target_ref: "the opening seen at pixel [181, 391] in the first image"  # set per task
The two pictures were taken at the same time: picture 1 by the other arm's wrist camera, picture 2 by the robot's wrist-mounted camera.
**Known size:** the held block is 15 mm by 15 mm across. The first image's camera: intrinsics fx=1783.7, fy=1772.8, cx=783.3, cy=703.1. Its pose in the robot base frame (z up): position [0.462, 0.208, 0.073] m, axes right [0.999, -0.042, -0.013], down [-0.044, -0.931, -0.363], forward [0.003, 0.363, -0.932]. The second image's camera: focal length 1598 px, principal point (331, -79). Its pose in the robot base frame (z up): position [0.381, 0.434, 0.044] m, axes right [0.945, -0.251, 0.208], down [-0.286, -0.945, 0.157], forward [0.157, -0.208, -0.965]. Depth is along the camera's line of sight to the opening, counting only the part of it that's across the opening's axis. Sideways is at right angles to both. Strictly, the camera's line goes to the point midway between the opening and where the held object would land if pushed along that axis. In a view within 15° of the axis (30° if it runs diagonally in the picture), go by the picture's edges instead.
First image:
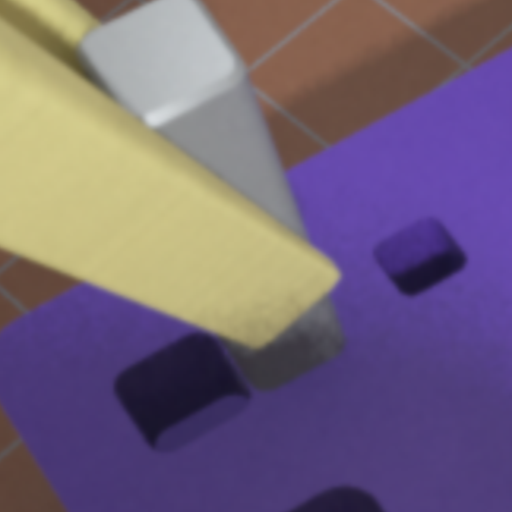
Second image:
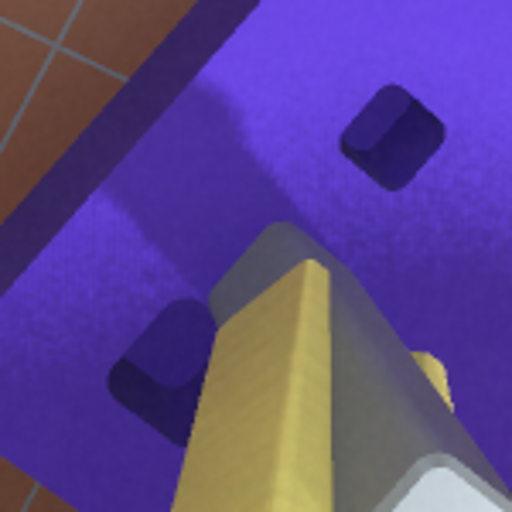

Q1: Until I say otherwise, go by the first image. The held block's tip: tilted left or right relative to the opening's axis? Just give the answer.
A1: Left
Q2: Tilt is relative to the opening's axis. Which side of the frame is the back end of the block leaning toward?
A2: Right
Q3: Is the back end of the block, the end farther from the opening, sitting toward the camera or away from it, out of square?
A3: Toward the camera
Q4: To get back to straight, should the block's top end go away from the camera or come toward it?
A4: Away
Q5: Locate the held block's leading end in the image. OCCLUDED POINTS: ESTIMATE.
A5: (281, 337)
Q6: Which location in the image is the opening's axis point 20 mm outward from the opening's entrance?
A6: (131, 311)
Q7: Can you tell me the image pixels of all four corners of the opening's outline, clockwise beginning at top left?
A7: (104, 380), (205, 323), (259, 402), (158, 461)
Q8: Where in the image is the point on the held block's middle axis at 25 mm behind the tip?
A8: (237, 235)
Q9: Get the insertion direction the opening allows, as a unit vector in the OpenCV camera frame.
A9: [0.01, 0.36, 0.93]
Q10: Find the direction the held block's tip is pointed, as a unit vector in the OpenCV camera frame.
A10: [-0.04, 0.33, 0.94]
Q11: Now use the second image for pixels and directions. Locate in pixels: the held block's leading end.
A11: (280, 290)
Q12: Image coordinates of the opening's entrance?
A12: (187, 373)
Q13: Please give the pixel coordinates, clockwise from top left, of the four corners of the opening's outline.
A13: (181, 287), (276, 361), (192, 457), (95, 385)
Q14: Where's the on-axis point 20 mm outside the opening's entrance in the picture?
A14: (208, 449)
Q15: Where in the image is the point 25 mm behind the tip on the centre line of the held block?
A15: (334, 380)
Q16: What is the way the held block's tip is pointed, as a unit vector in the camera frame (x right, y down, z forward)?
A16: [-0.27, -0.18, 0.95]
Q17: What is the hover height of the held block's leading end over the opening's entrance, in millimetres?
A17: 2
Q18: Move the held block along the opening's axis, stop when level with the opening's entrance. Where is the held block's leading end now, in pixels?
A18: (278, 285)
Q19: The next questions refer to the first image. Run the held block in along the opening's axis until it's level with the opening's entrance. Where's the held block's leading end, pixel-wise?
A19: (284, 343)
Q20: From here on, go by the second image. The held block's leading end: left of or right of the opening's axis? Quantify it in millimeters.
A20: 14 mm right
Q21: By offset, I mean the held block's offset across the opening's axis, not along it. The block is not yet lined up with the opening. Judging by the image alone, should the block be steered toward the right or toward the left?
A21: Toward the left
